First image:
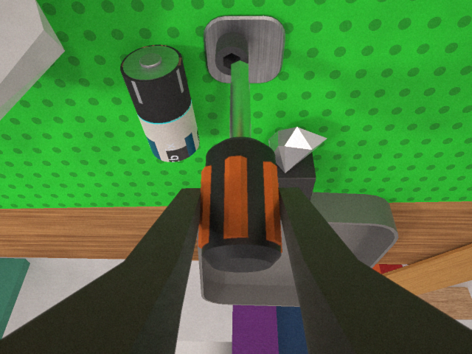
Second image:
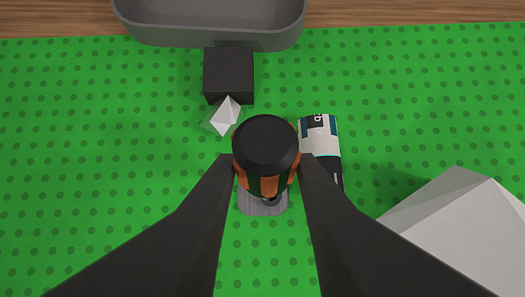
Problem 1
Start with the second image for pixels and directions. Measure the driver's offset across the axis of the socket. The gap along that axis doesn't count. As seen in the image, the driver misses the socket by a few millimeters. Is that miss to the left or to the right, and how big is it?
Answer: To the left, 3.3 mm
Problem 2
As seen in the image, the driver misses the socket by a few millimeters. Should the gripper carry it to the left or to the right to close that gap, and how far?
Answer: To the right, 3.3 mm
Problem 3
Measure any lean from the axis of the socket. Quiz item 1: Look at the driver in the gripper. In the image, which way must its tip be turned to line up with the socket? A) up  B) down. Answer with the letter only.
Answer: A
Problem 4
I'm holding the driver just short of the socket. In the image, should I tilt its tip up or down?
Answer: Up
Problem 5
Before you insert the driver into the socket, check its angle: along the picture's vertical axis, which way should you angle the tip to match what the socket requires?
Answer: Up
